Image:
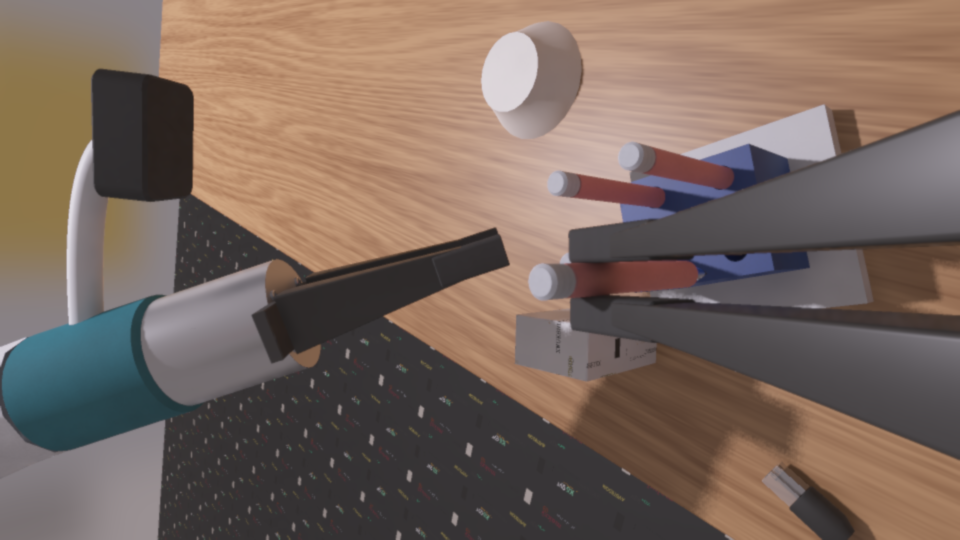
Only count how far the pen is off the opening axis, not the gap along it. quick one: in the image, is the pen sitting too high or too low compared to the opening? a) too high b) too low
b
